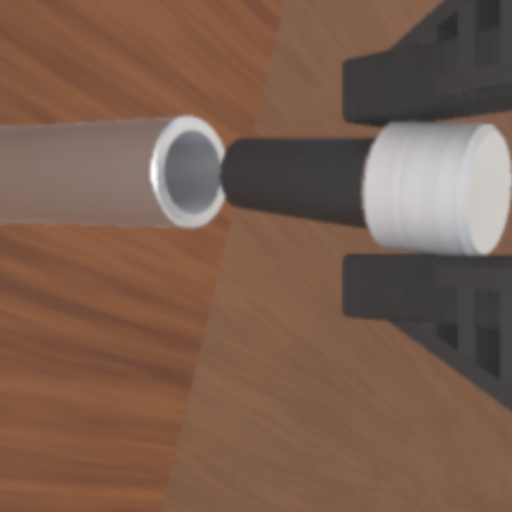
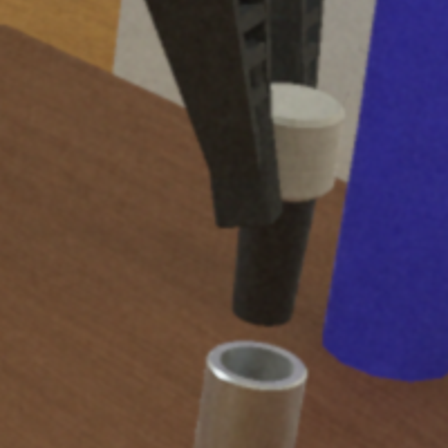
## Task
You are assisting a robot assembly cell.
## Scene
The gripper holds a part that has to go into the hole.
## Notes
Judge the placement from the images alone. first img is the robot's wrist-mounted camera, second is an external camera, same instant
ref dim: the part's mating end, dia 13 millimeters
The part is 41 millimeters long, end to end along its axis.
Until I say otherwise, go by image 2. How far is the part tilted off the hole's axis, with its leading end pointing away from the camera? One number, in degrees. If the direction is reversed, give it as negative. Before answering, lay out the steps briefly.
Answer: If it were straight, the part would be seen about 66° from end-on
It's seen about 61° from end-on
Its tail end leans 66 - 61 = 5° closer to the camera, so its leading end points farther from the camera
Answer: +5

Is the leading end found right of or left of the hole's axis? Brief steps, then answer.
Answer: Leading end at (261, 311), hole at (257, 363)
Gap along the axis ≈ 10.6 mm
Pushed straight in, it lands at (253, 363)
Its miss has a component of 3.9 px left
Scale that way ≈ 5.46 px/mm
Offset = 3.9 / 5.46 = 0.7 mm
Answer: Left
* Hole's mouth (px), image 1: (194, 172)
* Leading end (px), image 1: (242, 173)
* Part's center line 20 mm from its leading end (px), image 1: (352, 182)
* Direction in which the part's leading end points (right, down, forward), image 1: [-0.87, -0.11, 0.49]
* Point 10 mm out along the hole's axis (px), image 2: (265, 314)
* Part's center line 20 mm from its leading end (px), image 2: (276, 212)
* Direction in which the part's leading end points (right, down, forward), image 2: [-0.10, 0.90, 0.41]
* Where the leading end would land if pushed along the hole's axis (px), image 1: (191, 173)

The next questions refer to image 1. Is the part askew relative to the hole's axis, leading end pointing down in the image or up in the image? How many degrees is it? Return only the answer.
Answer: 4 deg up

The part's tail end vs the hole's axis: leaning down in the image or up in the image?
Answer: Down
